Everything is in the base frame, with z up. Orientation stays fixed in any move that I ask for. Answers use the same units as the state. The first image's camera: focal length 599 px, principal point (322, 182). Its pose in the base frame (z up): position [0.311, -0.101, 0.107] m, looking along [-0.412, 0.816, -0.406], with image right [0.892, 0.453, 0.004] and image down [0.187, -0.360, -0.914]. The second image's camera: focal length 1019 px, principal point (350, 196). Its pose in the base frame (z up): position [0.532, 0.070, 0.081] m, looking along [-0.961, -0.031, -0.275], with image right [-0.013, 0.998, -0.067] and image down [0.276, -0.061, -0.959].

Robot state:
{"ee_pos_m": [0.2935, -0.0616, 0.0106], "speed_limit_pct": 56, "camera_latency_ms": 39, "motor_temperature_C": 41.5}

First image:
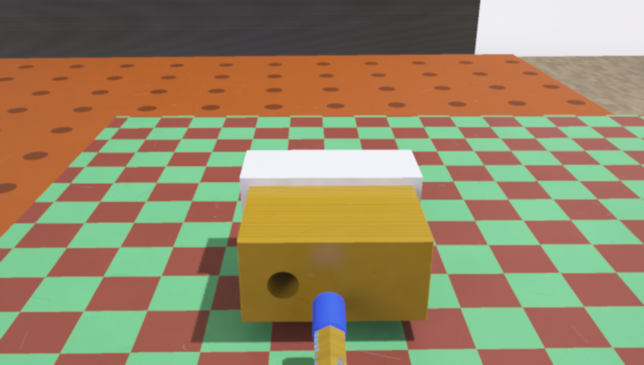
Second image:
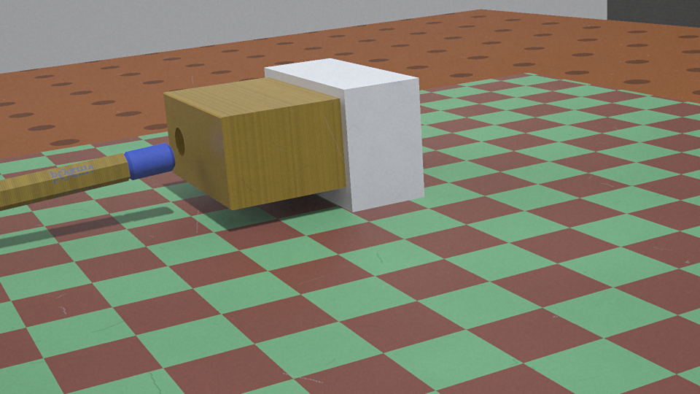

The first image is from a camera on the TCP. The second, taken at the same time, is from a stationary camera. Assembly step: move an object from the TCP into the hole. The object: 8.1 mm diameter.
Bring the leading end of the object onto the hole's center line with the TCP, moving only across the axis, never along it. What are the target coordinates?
[0.2832, -0.0671, 0.0116]
